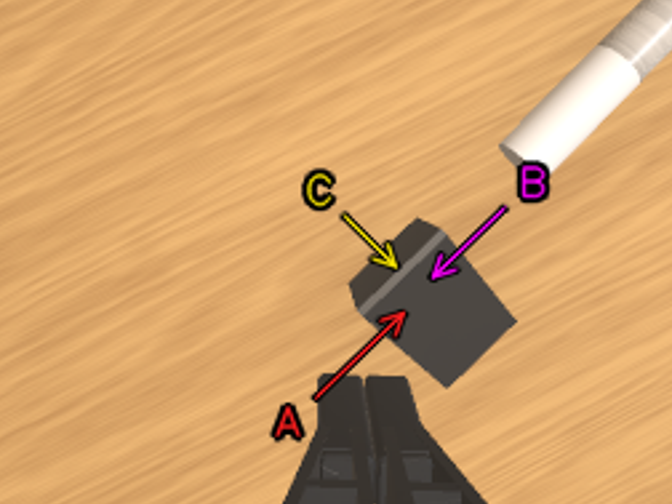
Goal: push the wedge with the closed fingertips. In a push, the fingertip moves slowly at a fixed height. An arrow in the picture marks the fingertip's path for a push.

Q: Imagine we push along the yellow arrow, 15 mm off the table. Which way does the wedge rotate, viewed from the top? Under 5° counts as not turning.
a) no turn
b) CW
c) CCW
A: a
